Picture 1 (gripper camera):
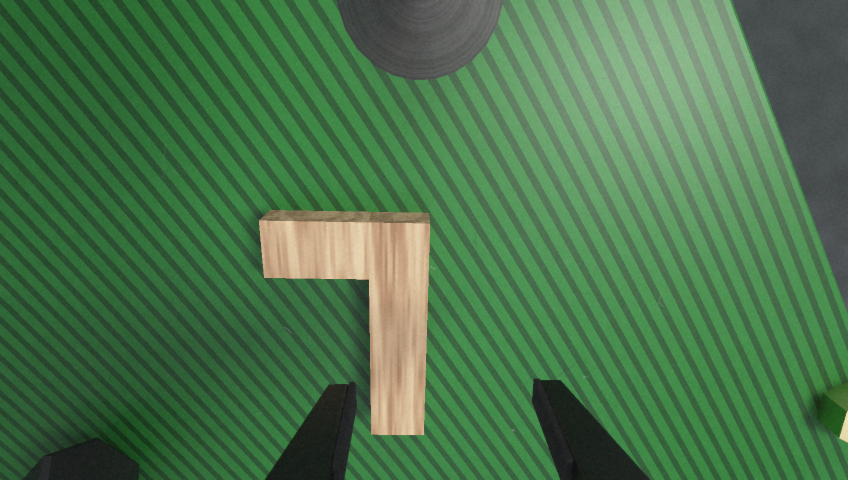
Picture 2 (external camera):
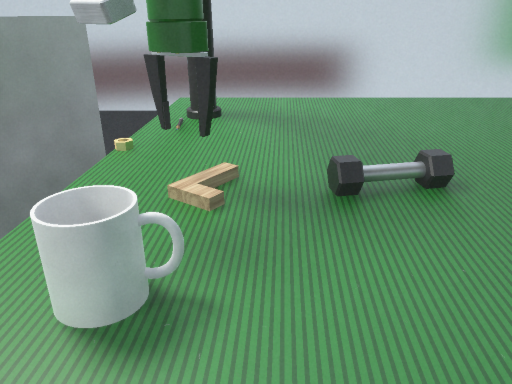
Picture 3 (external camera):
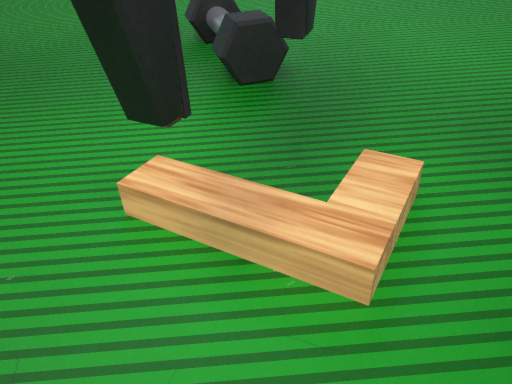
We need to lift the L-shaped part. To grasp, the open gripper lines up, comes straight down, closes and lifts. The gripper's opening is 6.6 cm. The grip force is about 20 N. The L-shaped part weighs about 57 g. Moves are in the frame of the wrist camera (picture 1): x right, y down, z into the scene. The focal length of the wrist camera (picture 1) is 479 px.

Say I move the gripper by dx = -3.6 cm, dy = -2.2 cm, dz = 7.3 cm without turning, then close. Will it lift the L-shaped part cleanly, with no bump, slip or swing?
Yes.
